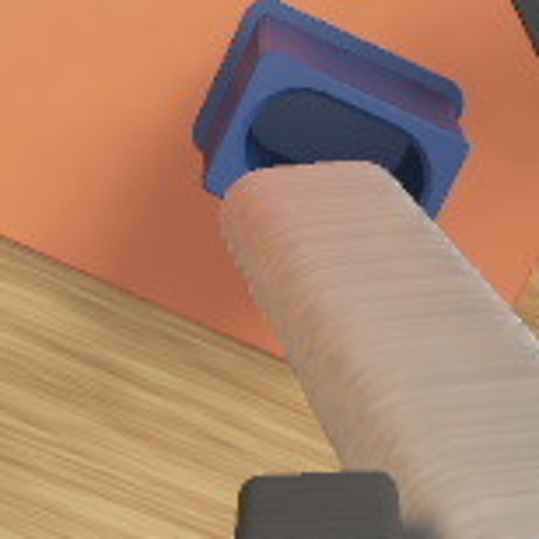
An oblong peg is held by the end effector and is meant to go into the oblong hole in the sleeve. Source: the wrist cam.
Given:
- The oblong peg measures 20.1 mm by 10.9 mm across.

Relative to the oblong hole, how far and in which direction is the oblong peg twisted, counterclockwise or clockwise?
It's twisted 28° counterclockwise.
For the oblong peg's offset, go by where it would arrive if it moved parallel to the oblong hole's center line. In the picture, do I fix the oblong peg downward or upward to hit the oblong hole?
Fix it downward in the picture.
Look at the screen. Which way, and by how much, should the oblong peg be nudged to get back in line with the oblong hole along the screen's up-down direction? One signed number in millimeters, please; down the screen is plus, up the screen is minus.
+2 mm
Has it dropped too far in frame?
No
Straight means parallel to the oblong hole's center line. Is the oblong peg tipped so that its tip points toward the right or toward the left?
Its tip points toward the left.
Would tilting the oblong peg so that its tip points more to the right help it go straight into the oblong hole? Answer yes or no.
yes
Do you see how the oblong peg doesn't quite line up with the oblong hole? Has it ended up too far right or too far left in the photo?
It's ended up too far left.
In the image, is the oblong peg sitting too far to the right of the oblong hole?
No
